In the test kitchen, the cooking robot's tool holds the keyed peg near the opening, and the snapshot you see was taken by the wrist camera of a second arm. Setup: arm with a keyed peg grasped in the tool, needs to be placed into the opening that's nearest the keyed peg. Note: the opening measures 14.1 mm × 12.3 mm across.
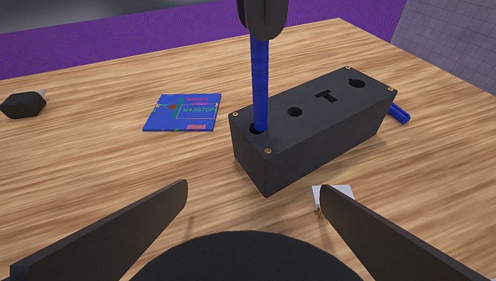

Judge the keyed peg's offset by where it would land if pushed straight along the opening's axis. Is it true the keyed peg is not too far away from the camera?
No
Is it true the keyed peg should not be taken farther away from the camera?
Yes
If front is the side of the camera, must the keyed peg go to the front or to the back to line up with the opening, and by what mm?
To the front, 1.8 mm.
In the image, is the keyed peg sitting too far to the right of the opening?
Yes
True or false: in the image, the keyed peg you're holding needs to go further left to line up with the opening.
True
